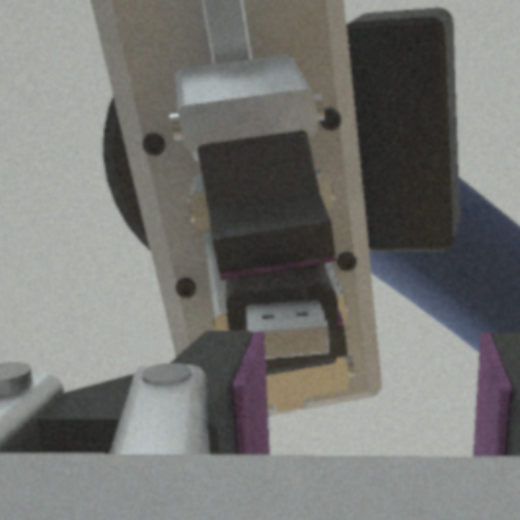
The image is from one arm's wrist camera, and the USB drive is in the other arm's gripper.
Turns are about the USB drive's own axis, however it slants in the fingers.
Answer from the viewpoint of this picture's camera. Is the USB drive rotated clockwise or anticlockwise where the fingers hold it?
clockwise
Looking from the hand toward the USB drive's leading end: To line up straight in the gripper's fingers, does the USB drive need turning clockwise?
yes
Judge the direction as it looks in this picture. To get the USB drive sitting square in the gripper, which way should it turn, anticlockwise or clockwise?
anticlockwise
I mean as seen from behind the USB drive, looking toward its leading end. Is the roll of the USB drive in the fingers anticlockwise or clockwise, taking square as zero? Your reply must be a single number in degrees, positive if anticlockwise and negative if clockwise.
5
